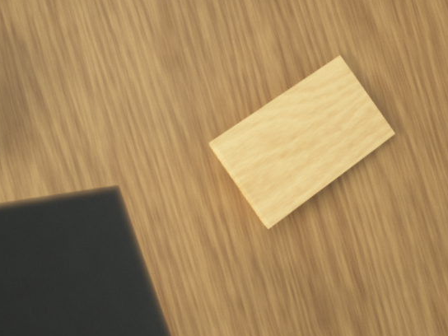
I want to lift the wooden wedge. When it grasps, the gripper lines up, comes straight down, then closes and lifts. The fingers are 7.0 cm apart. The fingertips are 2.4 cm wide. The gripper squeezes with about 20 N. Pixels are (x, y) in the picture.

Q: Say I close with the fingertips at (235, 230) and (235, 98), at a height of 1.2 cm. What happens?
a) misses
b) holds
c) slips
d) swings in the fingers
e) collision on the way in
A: c
